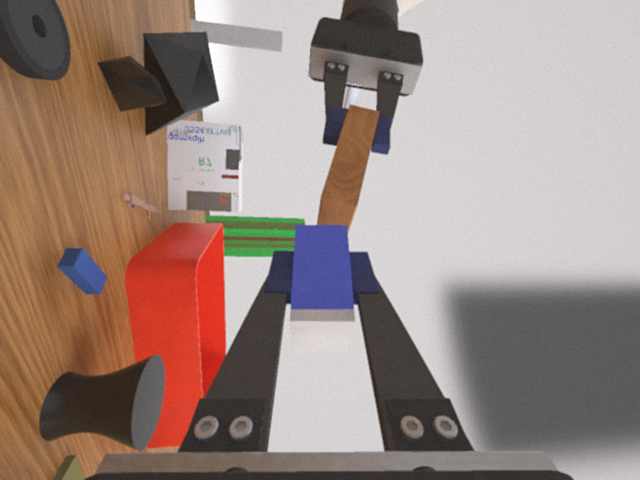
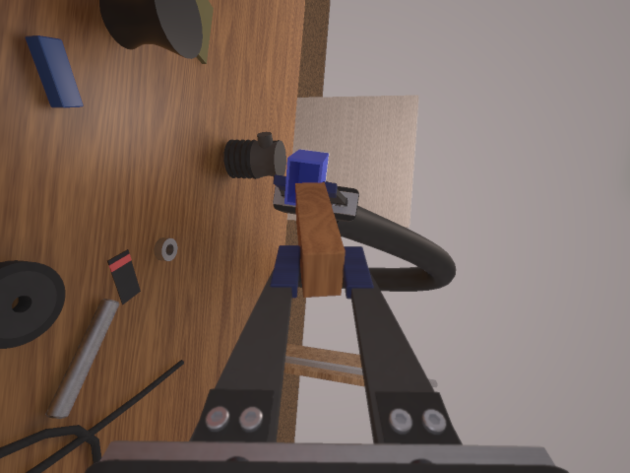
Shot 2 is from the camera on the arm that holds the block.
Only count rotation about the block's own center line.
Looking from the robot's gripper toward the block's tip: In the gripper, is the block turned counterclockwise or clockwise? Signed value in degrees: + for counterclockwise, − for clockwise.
0
